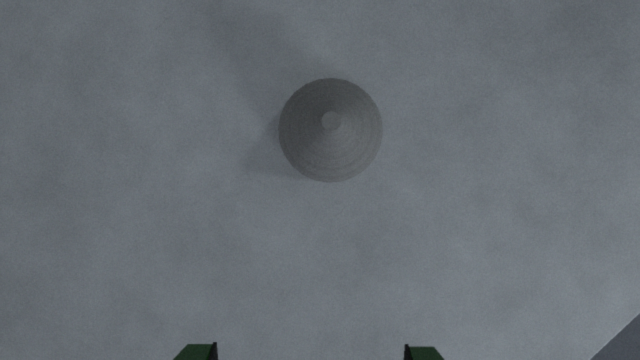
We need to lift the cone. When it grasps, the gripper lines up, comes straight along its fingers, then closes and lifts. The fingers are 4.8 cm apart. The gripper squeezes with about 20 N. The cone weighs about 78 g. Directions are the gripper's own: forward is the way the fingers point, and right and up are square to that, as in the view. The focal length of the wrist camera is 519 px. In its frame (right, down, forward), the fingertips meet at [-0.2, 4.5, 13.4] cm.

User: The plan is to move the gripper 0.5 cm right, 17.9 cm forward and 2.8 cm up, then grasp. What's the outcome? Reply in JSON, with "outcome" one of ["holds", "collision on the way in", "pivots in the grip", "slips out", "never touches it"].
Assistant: {"outcome": "slips out"}
